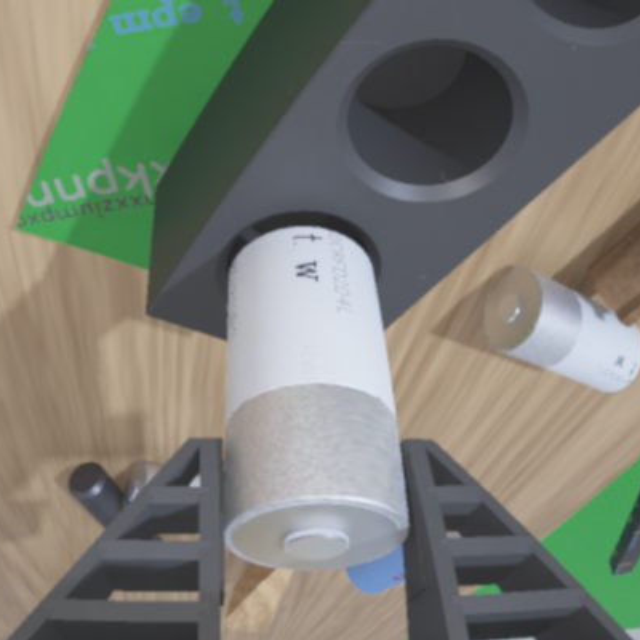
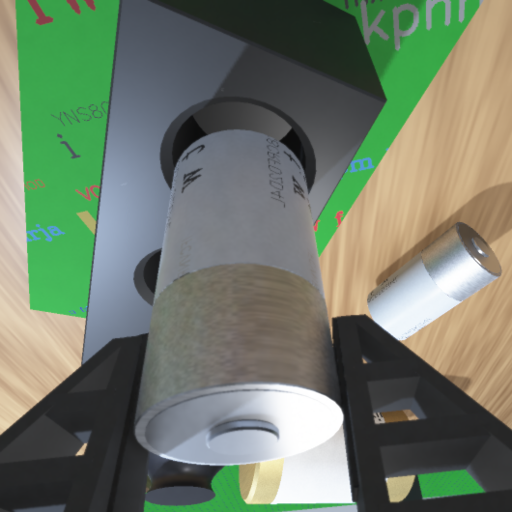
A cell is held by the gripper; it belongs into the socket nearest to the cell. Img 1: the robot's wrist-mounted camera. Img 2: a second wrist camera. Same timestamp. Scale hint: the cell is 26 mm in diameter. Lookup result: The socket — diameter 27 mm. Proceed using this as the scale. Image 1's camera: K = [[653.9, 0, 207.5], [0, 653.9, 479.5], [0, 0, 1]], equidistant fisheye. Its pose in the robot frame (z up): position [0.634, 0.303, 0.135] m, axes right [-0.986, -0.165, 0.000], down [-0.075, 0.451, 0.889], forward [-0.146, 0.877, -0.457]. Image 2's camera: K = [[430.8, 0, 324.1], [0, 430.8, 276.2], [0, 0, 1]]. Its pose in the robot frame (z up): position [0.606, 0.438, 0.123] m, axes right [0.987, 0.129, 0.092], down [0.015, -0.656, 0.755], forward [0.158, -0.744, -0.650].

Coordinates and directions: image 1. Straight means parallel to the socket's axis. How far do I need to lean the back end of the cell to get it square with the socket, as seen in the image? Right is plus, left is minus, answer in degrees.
2°
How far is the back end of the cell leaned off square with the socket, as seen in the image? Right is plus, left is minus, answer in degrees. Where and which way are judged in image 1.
-2°
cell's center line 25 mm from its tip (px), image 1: (309, 392)
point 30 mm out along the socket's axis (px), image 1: (314, 408)
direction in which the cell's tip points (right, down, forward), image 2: [-0.13, -0.76, 0.64]
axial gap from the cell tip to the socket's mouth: 3.3 mm
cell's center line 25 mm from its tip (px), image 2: (242, 282)
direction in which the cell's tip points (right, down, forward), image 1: [0.03, -0.88, 0.47]
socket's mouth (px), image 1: (298, 274)
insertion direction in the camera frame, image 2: [-0.09, -0.75, 0.65]
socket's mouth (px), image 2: (240, 170)
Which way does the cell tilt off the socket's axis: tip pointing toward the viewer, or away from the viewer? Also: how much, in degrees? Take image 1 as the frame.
1° away
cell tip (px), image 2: (241, 187)
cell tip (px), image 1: (301, 280)
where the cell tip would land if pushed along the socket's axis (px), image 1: (299, 267)
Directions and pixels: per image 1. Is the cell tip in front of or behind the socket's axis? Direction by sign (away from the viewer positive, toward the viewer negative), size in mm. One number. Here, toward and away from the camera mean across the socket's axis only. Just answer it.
-1.7
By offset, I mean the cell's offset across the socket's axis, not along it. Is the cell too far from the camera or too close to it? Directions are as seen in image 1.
Too close to the camera, by 1.7 mm.
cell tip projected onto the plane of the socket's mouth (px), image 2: (242, 177)
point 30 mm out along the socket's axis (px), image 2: (233, 283)
